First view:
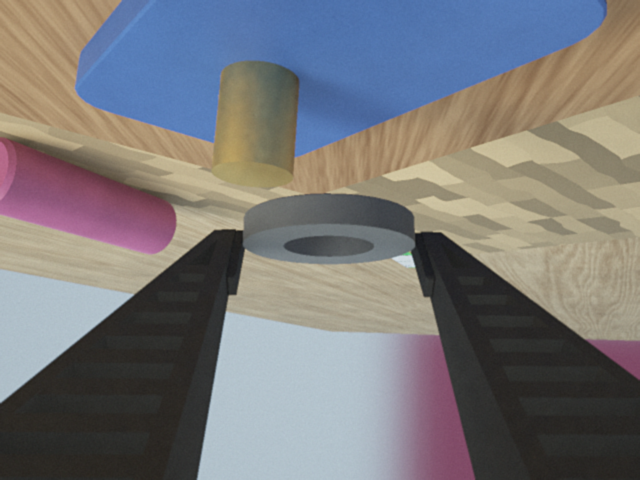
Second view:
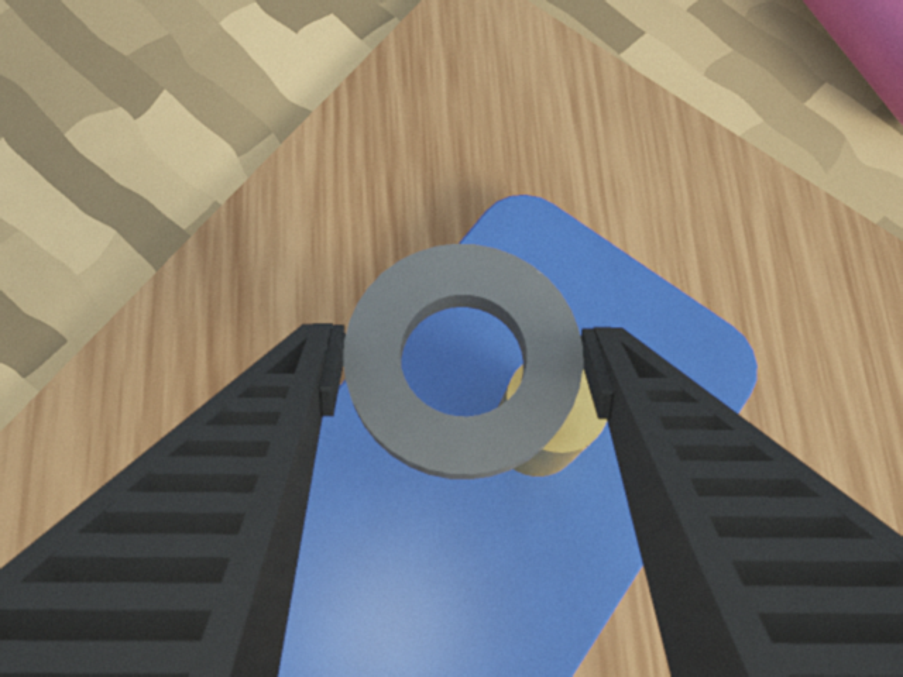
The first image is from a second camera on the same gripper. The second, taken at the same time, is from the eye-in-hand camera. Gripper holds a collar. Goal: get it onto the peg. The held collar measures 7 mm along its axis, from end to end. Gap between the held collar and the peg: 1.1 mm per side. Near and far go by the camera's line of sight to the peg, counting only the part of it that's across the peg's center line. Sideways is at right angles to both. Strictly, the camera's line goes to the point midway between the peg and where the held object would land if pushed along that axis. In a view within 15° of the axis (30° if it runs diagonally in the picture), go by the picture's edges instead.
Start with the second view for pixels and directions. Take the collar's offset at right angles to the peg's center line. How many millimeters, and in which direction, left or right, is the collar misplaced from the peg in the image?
18.4 mm, left
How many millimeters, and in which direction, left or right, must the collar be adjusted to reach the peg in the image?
18.4 mm, right
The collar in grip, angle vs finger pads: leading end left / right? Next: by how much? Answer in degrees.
0°
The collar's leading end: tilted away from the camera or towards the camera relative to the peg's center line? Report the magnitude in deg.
3° away
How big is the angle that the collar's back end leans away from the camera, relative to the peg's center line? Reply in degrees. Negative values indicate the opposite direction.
-3
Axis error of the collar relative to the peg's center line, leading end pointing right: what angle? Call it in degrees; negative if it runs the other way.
+2
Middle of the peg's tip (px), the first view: [252, 175]
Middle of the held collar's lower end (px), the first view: [328, 219]
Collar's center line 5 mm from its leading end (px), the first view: [328, 239]
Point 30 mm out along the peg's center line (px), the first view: [242, 302]
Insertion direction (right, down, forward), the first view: [0.06, -0.98, 0.21]
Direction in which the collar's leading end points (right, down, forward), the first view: [0.01, -0.97, 0.24]
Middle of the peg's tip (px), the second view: [558, 401]
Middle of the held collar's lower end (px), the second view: [462, 364]
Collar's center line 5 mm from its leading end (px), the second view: [463, 356]
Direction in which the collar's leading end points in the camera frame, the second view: [-0.03, 0.30, 0.95]
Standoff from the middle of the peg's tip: 8.7 mm
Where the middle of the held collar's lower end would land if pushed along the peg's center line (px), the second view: [458, 379]
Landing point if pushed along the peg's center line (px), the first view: [330, 184]
